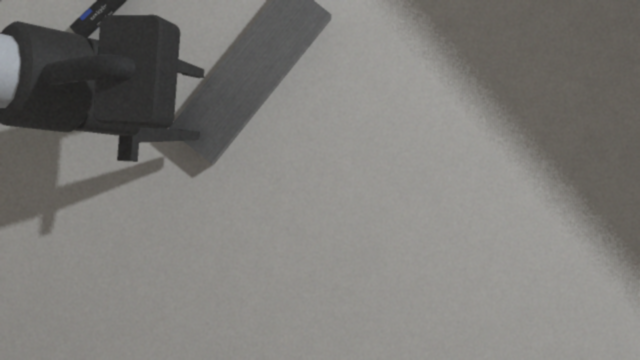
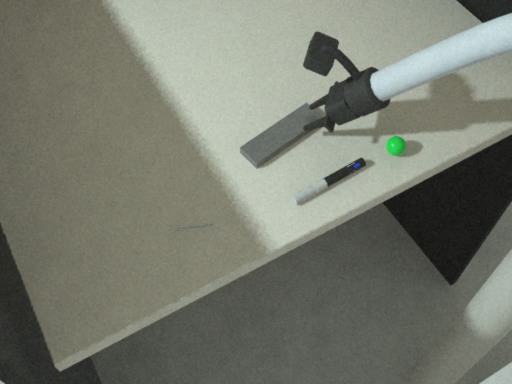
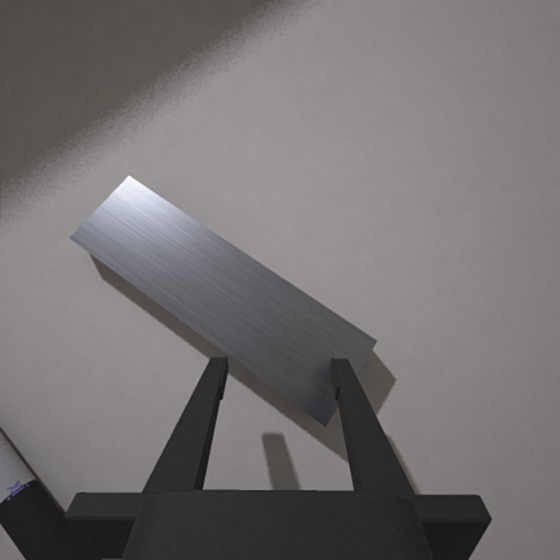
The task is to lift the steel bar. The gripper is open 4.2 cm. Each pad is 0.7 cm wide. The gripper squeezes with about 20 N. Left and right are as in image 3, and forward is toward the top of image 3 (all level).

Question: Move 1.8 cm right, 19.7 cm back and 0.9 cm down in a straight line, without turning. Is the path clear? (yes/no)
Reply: no
